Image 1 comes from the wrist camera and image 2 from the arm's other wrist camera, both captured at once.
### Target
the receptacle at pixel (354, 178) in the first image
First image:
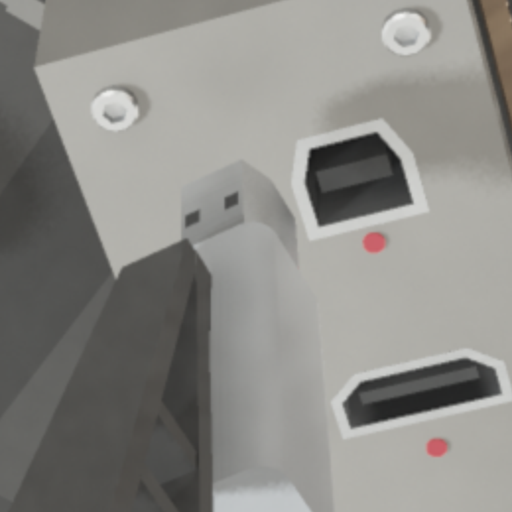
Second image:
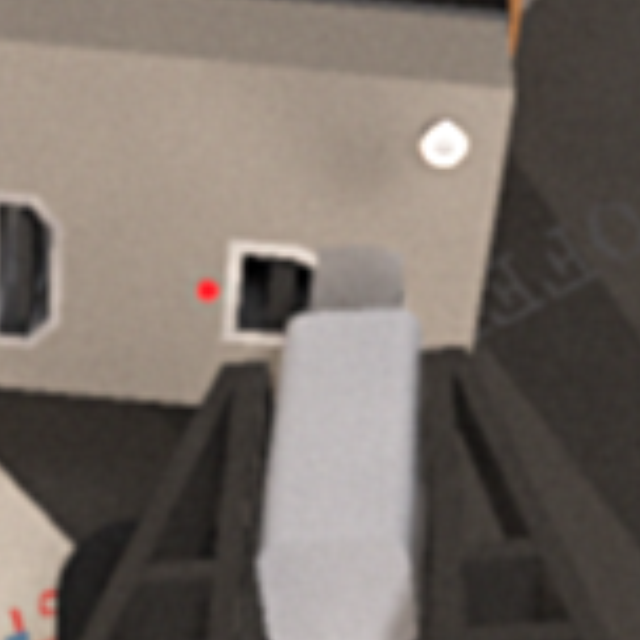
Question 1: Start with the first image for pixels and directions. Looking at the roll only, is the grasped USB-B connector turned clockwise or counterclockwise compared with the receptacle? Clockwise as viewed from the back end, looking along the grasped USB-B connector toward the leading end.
Counterclockwise
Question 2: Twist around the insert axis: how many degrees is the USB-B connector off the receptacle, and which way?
12°, counterclockwise
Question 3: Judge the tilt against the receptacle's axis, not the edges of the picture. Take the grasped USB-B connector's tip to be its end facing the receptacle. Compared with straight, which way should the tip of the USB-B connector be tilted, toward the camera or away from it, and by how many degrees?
Away from the camera, 2°
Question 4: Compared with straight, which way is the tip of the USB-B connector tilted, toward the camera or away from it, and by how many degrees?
Toward the camera, 2°
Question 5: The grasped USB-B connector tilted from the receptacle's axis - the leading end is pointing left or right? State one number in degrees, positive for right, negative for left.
-1
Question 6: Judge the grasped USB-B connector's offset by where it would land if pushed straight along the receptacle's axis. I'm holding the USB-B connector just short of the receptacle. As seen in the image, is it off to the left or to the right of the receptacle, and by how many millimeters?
To the left, 10 mm
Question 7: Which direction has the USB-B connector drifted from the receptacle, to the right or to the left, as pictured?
It has drifted to the left.
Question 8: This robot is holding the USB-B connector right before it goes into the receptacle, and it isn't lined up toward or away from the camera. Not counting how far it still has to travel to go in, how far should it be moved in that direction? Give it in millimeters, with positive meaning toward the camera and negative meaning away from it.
-4 mm
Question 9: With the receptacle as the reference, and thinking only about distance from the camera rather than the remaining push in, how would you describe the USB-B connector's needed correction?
Further from the camera
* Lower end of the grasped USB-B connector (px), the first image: [232, 204]
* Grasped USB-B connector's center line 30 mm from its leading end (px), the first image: [239, 434]
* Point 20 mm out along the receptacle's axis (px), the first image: [364, 305]
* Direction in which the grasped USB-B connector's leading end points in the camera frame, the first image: [0.01, -0.60, 0.80]
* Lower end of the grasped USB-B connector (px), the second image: [364, 282]
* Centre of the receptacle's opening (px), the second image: [281, 296]
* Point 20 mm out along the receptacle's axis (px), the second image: [272, 423]
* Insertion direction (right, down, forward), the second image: [0.03, -0.57, 0.82]
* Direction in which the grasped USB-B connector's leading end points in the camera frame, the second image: [0.07, -0.57, 0.82]
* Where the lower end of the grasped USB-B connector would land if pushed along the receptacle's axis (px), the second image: [364, 218]
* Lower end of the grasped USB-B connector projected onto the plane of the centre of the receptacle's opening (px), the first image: [232, 139]
